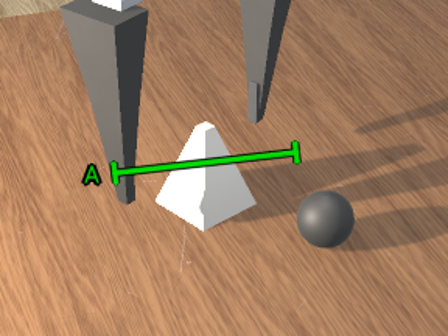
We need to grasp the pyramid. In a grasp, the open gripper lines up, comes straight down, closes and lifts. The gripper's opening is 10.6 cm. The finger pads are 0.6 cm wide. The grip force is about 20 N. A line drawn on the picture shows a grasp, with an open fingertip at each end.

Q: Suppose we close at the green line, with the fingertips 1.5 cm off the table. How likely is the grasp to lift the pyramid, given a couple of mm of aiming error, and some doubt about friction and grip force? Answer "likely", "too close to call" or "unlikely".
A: unlikely
